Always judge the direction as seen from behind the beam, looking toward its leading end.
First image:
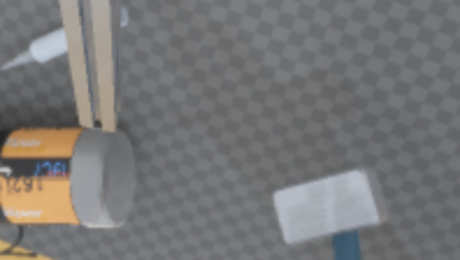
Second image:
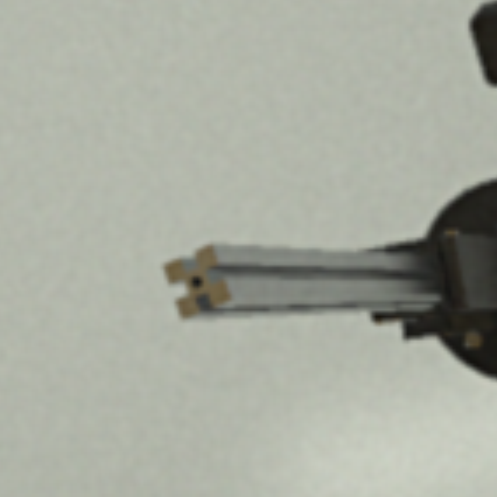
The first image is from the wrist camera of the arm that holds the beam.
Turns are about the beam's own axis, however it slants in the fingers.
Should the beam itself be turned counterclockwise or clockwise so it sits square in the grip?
counterclockwise
